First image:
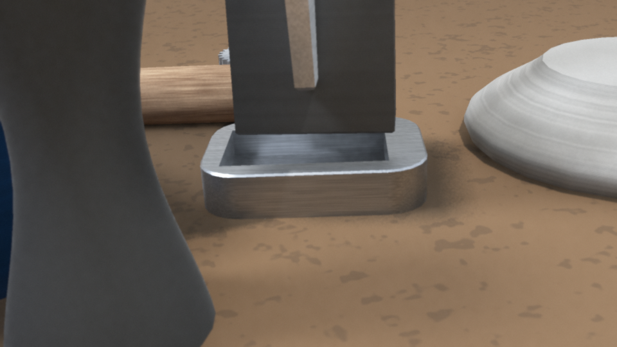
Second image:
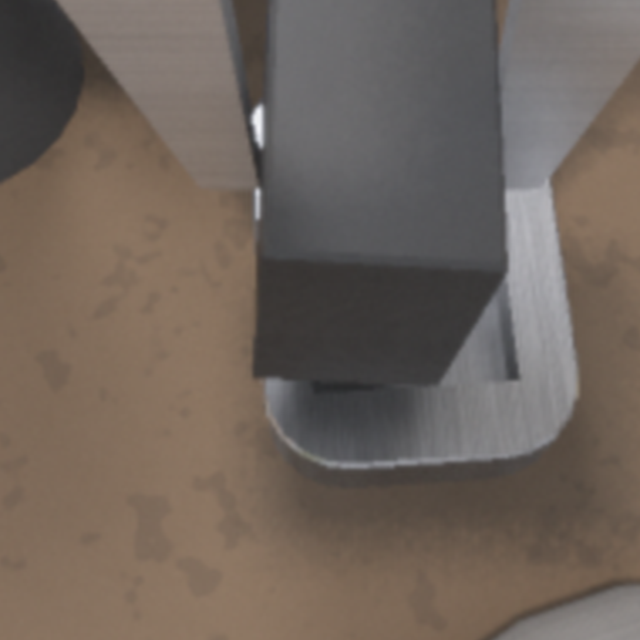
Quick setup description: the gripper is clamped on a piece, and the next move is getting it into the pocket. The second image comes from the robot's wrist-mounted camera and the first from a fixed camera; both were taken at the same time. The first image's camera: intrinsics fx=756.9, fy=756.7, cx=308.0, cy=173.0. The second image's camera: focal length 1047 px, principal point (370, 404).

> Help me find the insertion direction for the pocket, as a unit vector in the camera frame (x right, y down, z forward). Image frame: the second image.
[-0.04, 0.30, 0.95]
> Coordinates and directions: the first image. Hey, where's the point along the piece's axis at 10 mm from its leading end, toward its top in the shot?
(317, 89)
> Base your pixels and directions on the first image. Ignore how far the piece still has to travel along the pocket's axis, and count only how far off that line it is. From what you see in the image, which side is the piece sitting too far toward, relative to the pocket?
The right
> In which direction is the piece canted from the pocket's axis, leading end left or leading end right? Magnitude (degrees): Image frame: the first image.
0°
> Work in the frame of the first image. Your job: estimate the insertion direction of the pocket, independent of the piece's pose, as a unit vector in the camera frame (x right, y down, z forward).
[0.05, 0.92, 0.39]
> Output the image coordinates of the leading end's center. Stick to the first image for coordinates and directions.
(319, 123)
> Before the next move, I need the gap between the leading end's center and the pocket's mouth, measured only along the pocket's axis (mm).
9.8
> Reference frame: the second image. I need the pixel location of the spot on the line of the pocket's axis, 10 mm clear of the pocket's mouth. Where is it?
(407, 203)
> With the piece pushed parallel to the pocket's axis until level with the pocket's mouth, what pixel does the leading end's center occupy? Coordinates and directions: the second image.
(345, 266)
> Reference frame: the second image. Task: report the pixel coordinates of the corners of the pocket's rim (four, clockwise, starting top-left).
(293, 99), (483, 91), (520, 380), (312, 393)
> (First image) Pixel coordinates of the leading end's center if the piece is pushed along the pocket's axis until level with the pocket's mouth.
(320, 154)
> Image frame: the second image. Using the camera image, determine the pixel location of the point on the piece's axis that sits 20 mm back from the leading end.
(364, 164)
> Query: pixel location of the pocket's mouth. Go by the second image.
(402, 234)
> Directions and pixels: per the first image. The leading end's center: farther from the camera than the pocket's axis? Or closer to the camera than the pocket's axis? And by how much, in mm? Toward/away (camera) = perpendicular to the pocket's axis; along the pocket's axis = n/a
9.3 mm closer
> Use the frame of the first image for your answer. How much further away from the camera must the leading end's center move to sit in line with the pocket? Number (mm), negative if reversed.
9.3
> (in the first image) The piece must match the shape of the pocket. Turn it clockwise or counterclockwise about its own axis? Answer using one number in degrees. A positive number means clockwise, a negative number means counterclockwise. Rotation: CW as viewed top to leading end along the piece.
-5
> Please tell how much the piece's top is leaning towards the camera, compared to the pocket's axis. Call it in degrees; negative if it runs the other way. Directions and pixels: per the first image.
-5
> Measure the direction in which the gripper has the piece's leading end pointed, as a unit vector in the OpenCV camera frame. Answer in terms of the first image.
[0.05, 0.95, 0.31]
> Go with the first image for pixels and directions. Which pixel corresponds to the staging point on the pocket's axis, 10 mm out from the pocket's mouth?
(303, 113)
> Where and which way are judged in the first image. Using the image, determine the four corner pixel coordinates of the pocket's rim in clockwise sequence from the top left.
(232, 130), (383, 124), (389, 160), (218, 166)
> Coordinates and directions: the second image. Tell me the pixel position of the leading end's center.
(346, 237)
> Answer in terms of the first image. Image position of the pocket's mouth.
(305, 144)
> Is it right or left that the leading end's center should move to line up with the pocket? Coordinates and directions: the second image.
Right
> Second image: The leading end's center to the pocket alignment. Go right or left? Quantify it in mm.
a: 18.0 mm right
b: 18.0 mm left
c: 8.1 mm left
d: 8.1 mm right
d
